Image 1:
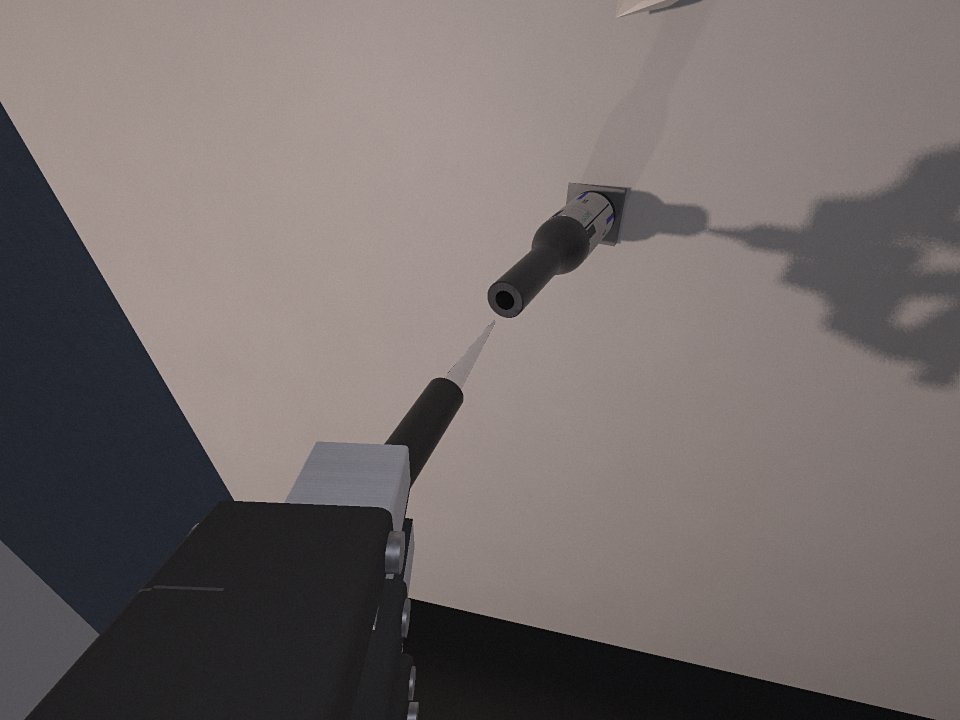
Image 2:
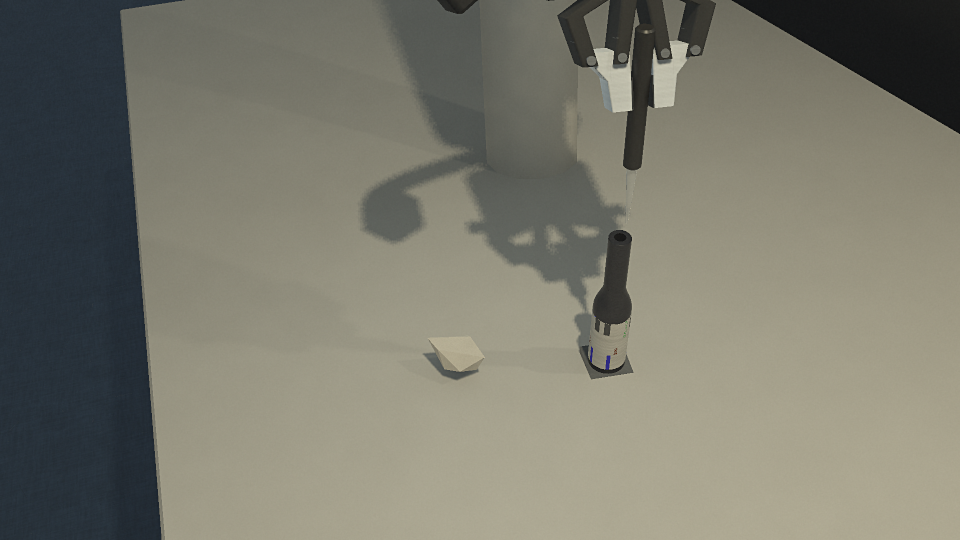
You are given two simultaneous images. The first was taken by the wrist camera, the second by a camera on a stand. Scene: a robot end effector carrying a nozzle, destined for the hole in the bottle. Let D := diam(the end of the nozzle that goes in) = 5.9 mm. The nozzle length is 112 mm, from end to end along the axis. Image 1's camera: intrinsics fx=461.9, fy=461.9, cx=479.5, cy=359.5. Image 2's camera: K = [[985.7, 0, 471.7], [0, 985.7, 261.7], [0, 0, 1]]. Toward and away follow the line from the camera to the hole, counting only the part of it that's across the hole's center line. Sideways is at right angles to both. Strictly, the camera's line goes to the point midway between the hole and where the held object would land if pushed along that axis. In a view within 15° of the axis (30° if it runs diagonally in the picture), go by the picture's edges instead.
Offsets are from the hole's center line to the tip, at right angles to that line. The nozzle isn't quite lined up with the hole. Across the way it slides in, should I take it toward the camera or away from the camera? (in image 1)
toward
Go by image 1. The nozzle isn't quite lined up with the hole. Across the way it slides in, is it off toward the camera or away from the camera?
away
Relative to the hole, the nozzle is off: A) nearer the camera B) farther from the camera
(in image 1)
B
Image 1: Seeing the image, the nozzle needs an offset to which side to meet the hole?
The left
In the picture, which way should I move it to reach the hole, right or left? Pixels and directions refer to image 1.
left
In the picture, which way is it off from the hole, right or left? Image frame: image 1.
right
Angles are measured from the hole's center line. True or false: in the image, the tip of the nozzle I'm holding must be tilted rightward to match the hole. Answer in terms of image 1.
True
